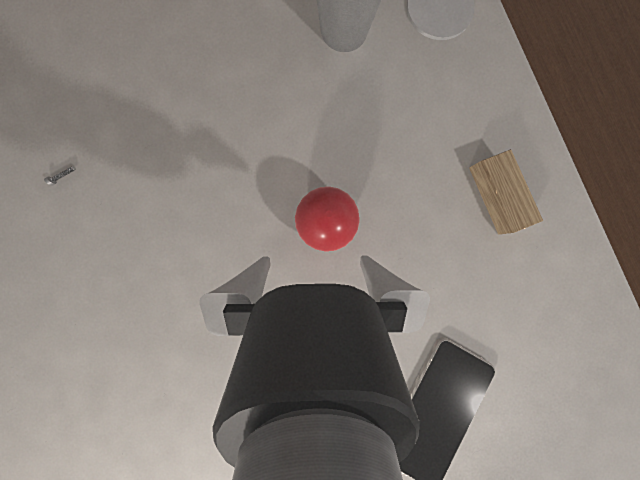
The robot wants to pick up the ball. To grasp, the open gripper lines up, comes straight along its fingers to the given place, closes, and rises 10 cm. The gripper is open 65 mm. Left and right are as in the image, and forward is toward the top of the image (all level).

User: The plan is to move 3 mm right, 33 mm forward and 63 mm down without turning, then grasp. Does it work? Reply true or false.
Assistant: false
